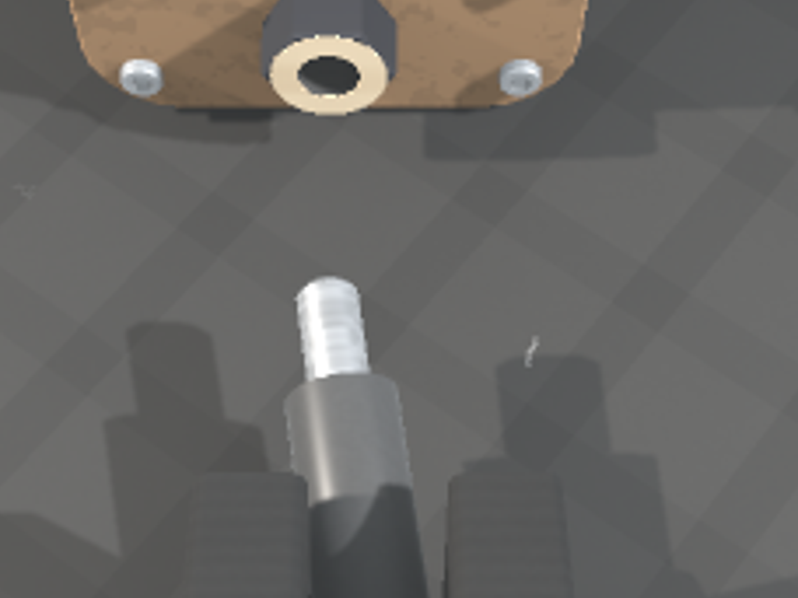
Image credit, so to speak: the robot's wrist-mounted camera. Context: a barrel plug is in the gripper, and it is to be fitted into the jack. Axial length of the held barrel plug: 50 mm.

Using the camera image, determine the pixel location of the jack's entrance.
[328, 76]
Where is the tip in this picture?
[325, 287]
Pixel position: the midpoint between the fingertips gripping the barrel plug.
[378, 561]
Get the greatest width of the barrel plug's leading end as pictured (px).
43
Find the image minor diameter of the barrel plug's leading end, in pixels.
21
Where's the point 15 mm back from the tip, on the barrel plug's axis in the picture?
[347, 439]
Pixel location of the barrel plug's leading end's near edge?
[326, 276]
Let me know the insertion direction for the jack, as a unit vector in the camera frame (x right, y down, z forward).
[0.00, -0.93, 0.36]
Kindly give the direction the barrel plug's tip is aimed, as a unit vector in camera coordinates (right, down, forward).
[-0.13, -0.94, 0.32]
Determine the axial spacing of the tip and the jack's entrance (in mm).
23.0
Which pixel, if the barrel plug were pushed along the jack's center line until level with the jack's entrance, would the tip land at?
[328, 77]
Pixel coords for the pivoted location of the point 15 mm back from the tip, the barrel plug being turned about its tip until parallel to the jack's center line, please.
[323, 438]
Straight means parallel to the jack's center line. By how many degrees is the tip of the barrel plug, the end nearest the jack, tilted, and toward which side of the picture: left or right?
8° to the left
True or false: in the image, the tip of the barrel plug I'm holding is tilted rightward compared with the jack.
False
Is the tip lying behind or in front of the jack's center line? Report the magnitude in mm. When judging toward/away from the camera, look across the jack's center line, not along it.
0.2 mm behind
